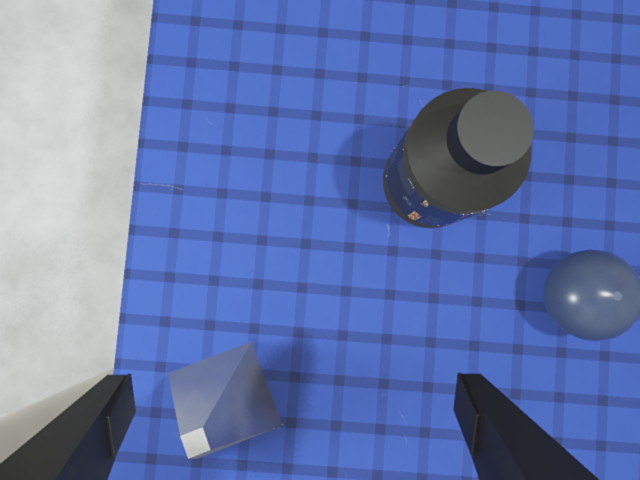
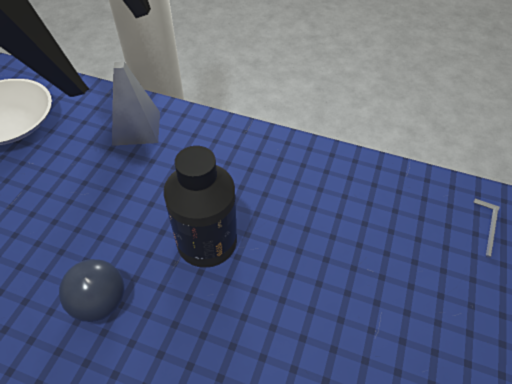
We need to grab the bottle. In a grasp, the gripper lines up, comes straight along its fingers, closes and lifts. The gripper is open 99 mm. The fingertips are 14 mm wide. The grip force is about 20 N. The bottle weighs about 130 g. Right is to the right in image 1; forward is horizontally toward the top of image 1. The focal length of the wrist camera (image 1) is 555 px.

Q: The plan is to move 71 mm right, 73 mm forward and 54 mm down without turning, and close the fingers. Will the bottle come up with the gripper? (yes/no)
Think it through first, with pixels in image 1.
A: Open fingertips: (349, 188) and (584, 189)
Their height above the table: 73 mm
Way in: clear.
The fingers overlap it by 11 mm from their tips.
They meet a corner or a slope.
That's too steep for friction to hold.
Answer: no

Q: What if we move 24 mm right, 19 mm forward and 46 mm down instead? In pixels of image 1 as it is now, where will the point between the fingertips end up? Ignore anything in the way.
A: (358, 319)

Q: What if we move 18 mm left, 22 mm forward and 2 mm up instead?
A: (235, 320)

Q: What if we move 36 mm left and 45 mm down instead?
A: (203, 369)

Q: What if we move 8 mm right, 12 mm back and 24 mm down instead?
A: (320, 411)

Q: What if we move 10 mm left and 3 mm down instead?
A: (264, 389)

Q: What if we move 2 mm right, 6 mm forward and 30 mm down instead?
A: (301, 358)

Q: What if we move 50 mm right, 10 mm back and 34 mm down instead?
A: (432, 401)
